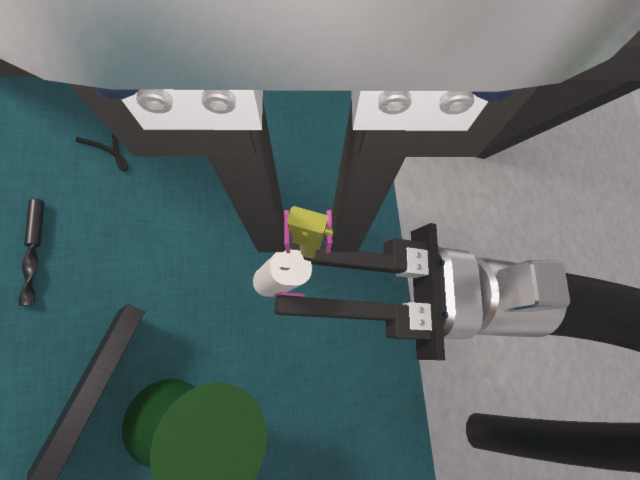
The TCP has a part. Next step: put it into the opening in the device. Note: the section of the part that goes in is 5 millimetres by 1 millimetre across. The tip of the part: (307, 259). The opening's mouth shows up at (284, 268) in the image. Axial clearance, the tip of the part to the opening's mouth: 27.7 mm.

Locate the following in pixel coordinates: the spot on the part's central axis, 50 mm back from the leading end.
(307, 227)
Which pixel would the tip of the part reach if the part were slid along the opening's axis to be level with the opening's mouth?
(291, 270)
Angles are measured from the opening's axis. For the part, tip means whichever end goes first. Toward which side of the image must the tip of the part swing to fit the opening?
Left
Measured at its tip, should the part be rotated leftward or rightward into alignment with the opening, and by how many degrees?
Leftward, 18°
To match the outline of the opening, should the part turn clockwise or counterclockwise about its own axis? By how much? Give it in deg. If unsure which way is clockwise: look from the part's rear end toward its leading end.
Counterclockwise, 16°
